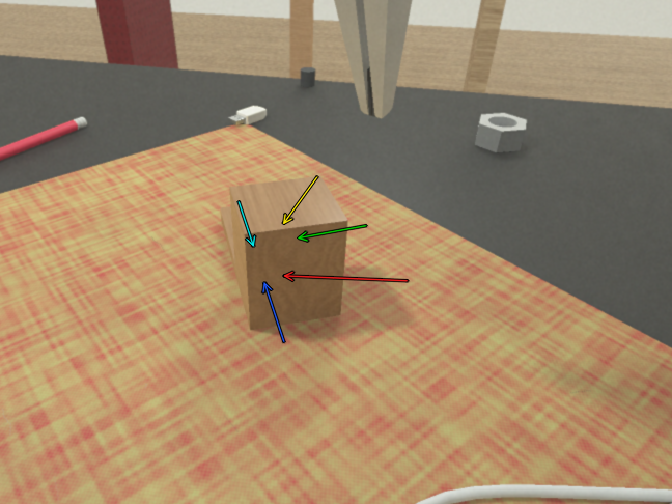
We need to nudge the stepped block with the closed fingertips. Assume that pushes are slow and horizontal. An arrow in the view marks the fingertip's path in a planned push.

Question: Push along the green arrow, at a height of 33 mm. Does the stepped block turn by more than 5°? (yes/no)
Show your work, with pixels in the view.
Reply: The push goes from [366, 225] to [298, 238].
In the view, it goes mostly left.
The center of mass is at [281, 248]. Projected to the push's height, it's at [281, 239].
The push's line passes through the center of mass.
Pushing left, through the center of mass, slides it with almost no turn.
Answer: no
